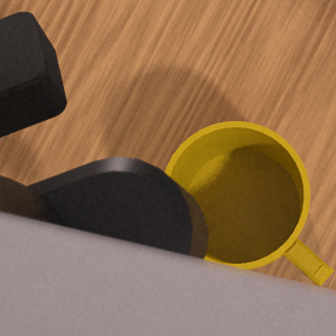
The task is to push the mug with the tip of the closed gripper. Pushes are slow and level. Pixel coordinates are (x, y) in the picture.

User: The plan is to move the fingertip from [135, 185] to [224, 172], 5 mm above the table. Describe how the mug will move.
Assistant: It slides, and turns clockwise by about 30° (seen from above).
